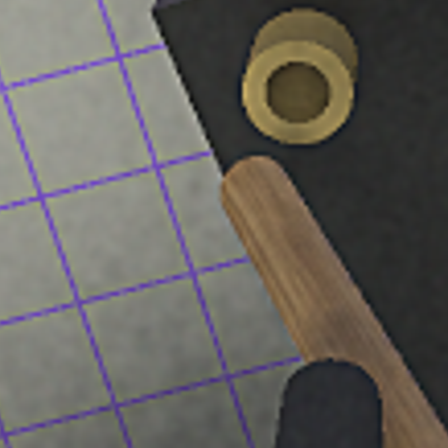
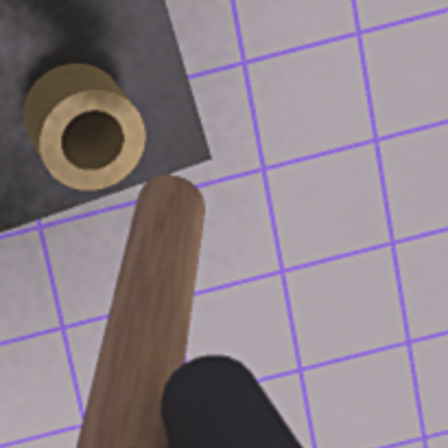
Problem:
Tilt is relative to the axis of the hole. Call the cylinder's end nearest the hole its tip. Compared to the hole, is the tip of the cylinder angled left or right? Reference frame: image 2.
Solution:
Right.
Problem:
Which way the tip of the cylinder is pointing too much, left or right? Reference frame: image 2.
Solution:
It points too much to the right.
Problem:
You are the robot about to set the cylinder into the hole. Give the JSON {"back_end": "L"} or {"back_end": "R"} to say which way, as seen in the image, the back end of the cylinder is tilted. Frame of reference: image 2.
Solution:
{"back_end": "L"}
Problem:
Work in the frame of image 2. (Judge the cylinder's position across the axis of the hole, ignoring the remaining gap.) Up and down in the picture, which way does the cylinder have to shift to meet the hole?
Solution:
Down
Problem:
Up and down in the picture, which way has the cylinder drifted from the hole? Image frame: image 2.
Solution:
Up
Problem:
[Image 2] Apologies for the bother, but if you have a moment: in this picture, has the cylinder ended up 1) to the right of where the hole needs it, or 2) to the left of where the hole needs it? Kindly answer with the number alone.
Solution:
1
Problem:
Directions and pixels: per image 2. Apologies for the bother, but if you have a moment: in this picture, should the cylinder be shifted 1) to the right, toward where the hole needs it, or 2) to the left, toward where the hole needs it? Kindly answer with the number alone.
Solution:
2
